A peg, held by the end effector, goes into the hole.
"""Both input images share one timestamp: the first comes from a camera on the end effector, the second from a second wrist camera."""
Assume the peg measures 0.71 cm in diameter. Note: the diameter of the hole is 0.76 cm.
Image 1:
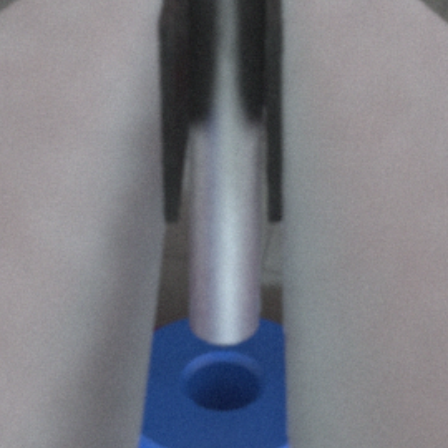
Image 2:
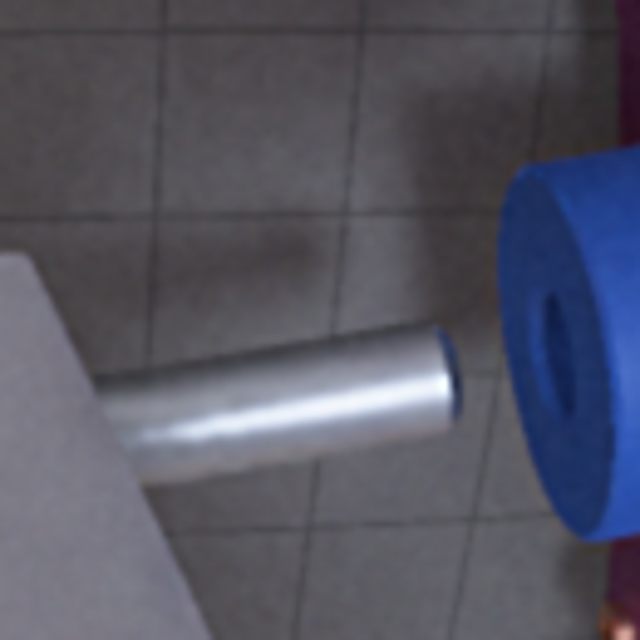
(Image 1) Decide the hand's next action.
It's lined up and straight, so guide it straight in.
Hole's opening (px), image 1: (223, 380)
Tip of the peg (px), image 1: (224, 330)
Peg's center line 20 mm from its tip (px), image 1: (225, 156)
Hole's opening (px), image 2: (551, 355)
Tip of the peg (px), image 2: (452, 374)
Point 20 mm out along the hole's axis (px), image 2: (227, 414)
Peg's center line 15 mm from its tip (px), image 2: (206, 418)
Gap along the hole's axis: 6.3 mm
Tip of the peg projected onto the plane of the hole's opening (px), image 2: (551, 355)
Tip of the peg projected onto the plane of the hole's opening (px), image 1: (223, 380)
